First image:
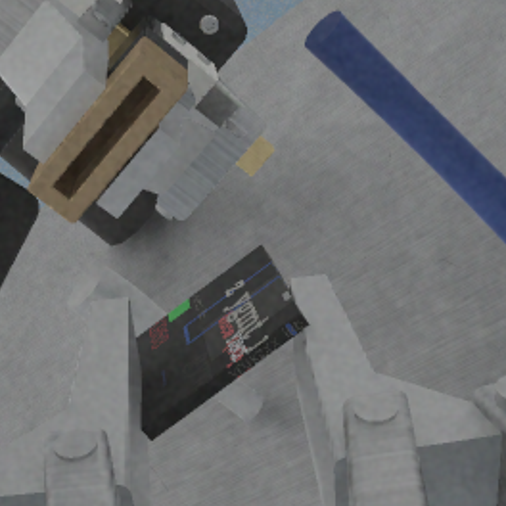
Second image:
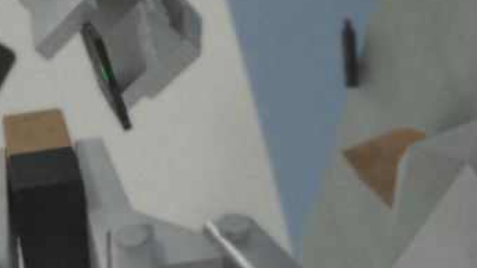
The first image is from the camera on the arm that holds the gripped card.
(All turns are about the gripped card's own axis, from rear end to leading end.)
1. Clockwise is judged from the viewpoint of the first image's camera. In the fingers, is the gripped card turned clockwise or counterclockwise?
counterclockwise

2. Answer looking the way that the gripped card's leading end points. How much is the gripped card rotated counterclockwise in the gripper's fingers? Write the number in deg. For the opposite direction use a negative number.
30
